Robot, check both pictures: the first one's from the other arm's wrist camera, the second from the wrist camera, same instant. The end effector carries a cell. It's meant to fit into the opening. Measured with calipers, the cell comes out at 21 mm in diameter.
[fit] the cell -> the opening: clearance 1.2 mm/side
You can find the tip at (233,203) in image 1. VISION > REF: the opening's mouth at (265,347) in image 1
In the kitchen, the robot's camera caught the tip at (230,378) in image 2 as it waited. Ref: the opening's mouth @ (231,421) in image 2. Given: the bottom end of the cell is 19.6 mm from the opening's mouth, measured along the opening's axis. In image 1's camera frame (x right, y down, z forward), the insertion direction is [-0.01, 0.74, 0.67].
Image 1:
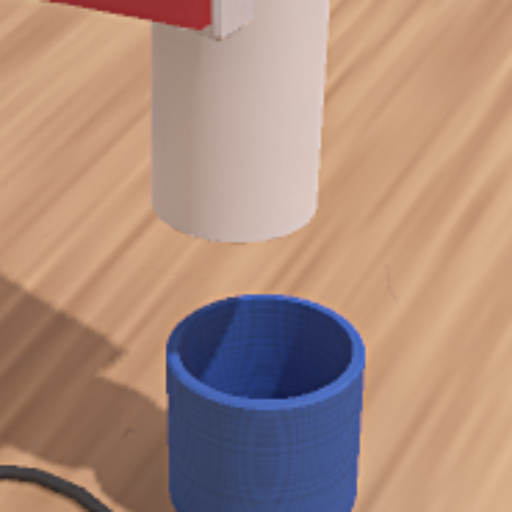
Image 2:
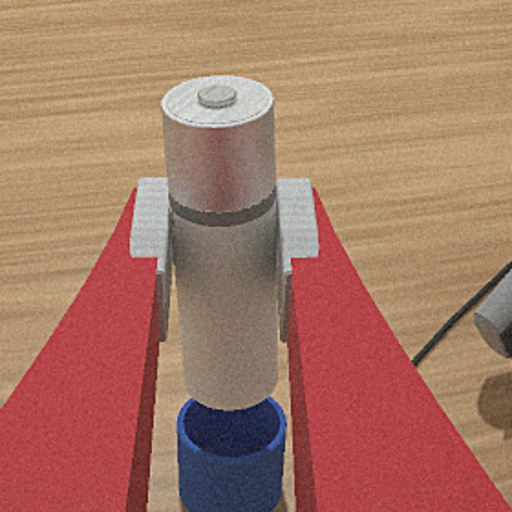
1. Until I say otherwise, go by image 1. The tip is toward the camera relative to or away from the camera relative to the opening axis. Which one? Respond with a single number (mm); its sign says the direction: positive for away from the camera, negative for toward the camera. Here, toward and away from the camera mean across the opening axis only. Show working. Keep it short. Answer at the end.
Image 1: tip at (233,203), opening at (265,347)
Image 2: tip at (230,378), opening at (231,421)
Let g be the gap along the axis, d the offset away from image 1's camera, and s the offset to the right in image 1
s ≈ -4.3 mm
In image 1 it looks 18.1 mm out along the axis: 0.82 g + 0.57 d + 0.01 s = 18.1
In image 2 it looks 9.7 mm out along the axis: 0.7 g - 0.42 d + 0.58 s = 9.7
Solving: g = 19.6 mm, d = 3.6 mm
Answer: 3.6
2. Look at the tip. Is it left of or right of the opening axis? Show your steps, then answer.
Tip at (233,203), opening at (265,347)
Gap along the axis ≈ 19.6 mm
Pushed straight in, it lands at (233,331)
Its miss has a component of 32.5 px left
Scale that way ≈ 7.51 px/mm
Offset = 32.5 / 7.51 = 4.3 mm
Answer: Left
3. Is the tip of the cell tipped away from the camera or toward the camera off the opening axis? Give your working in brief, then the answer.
If it were straight, the cell would be seen about 59° from end-on
It's seen about 62° from end-on
Its top leans 62 - 59 = 3° away from the camera, so its tip points toward the camera
Answer: Toward
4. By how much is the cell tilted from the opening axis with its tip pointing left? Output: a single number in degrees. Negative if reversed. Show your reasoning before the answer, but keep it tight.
Tip at (233,203)
20 mm back along its center line: (238,54)
If it were straight, that would be at (234,57)
The difference has a component of 4.1 px right
At about 8.37 px/mm, that's 4.1 / 8.37 = 0.5 mm
Its top leans asin(0.5 / 20) = 1° that way, so its tip points left
Answer: 1
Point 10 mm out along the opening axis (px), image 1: (266,283)
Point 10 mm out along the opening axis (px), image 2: (232,392)
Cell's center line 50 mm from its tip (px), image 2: (222,190)
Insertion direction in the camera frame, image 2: [0.02, 0.89, 0.46]
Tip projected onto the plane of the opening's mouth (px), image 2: (229,438)
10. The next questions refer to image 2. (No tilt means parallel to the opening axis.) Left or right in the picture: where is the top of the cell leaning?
Left
